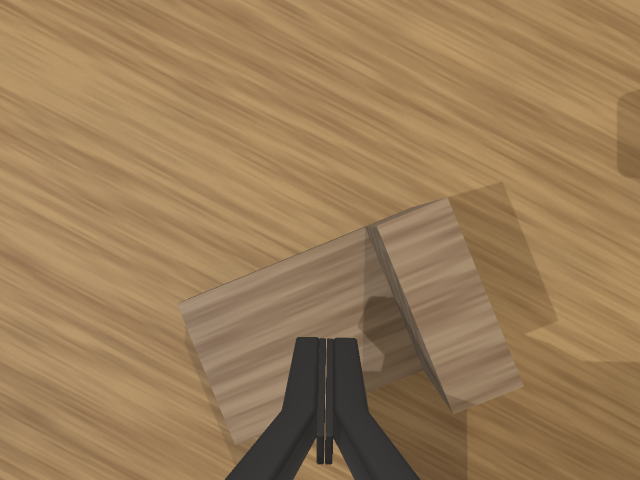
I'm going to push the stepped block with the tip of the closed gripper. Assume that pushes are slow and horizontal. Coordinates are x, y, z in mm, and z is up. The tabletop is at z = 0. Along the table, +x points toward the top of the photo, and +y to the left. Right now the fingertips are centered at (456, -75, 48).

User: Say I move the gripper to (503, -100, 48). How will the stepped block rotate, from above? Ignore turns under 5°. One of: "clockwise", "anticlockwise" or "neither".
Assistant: clockwise

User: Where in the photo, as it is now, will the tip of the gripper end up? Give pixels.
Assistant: (417, 185)

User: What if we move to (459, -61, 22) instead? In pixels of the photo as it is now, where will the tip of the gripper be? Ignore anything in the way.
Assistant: (287, 325)

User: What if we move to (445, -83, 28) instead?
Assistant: (351, 372)
